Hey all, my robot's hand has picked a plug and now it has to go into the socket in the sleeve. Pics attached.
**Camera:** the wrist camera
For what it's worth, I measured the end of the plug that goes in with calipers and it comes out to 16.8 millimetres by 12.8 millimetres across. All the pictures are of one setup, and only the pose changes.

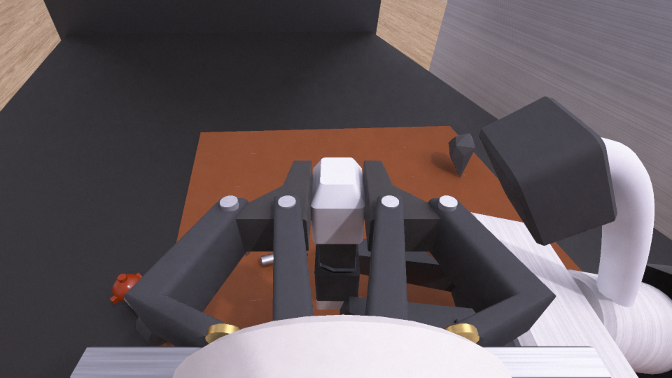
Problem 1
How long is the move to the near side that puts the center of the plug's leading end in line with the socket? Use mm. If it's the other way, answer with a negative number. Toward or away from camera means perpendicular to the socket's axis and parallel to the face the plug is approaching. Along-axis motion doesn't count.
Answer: 0
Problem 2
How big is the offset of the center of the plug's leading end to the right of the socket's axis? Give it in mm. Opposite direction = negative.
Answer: 0
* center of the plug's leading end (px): [337, 250]

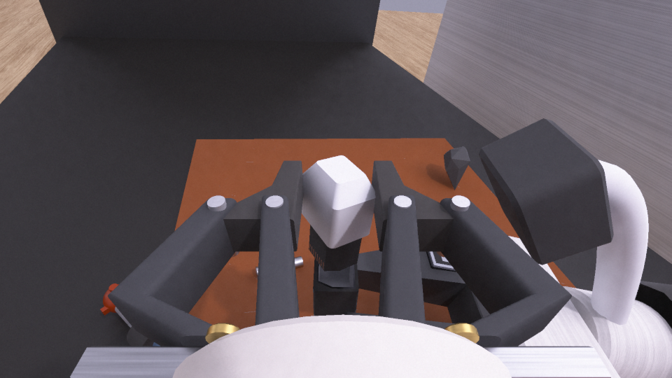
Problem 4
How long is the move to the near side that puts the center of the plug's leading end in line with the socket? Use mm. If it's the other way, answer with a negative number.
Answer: 2
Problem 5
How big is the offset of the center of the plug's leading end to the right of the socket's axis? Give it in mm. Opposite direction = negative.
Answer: -2
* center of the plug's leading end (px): [330, 254]
